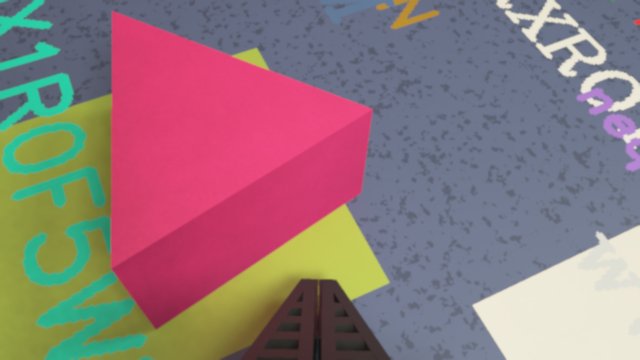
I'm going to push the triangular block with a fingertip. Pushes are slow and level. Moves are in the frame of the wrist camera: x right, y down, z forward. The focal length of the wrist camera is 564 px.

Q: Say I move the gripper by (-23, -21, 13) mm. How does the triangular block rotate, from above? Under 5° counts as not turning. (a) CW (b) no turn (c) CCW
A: b

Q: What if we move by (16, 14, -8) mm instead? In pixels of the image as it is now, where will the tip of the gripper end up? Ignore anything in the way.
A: (376, 351)

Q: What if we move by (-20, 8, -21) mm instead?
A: (236, 345)

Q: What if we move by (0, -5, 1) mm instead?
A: (317, 276)
